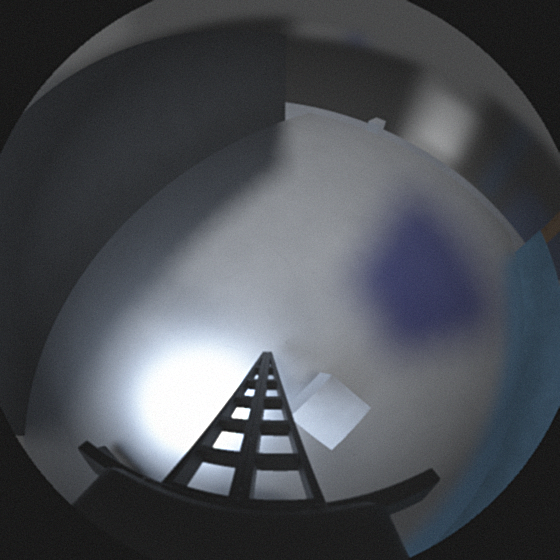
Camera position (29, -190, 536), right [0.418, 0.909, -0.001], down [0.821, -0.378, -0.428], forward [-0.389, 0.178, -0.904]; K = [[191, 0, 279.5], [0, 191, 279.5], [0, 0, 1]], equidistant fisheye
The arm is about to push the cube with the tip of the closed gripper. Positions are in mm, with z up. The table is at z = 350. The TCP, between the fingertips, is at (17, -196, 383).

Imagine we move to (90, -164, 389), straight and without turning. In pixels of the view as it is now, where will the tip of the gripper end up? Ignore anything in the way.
(345, 416)

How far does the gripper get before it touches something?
About 38 mm
